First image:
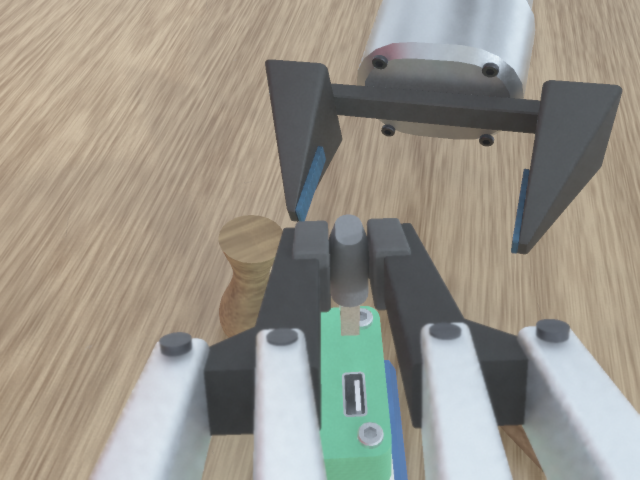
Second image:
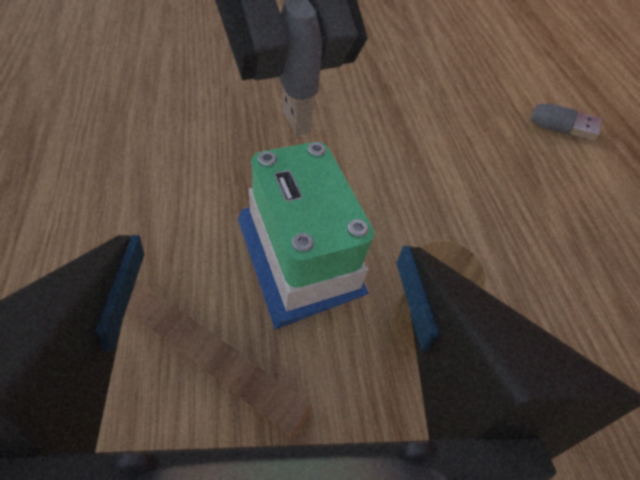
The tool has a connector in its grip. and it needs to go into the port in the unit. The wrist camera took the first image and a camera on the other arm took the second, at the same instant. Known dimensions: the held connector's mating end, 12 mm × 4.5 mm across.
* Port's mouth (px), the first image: (354, 393)
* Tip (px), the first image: (349, 316)
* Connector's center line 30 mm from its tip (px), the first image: (348, 231)
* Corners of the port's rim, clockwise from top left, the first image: (343, 374), (362, 373), (365, 414), (346, 415)
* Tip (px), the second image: (296, 121)
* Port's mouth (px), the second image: (288, 185)
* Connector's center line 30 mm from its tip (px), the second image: (299, 10)
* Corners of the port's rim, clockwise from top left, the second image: (275, 174), (289, 171), (301, 197), (286, 200)
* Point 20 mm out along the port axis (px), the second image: (290, 141)
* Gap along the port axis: 30.8 mm
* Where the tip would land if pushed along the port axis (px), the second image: (291, 192)
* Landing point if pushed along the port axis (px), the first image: (354, 382)
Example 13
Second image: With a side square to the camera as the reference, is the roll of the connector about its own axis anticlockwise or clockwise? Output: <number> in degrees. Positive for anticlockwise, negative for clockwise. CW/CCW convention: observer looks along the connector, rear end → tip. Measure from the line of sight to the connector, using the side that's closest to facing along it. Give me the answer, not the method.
20
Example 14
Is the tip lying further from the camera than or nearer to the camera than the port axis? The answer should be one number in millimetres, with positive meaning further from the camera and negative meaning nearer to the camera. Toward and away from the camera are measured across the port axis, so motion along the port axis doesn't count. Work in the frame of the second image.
-3.3
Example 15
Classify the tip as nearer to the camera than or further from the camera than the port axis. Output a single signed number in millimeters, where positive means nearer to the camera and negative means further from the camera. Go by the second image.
3.3
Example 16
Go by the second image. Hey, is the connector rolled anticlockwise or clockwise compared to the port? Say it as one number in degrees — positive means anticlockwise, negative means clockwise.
0
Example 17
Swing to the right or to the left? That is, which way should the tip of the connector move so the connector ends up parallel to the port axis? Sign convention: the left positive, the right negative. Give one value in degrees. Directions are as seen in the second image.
2
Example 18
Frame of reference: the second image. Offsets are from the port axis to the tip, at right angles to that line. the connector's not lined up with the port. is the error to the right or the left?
to the right
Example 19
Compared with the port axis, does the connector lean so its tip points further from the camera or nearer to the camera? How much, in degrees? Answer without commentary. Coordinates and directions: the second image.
Further, 1°
